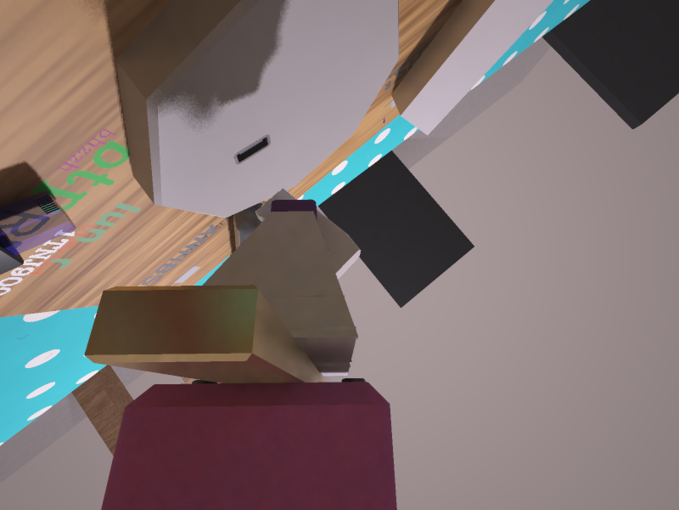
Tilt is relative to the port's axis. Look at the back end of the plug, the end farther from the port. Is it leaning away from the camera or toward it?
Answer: Toward it

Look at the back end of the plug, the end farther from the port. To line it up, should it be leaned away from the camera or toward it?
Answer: Away

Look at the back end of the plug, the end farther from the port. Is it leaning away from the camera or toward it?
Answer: Toward it

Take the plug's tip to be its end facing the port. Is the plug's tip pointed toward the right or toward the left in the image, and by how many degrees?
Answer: Toward the left, 11°

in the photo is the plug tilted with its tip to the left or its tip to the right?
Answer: left

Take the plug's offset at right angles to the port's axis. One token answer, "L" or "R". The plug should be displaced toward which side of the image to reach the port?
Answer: R

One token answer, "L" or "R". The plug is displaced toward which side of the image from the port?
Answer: L

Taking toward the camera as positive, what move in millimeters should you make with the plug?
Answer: -8.8 mm
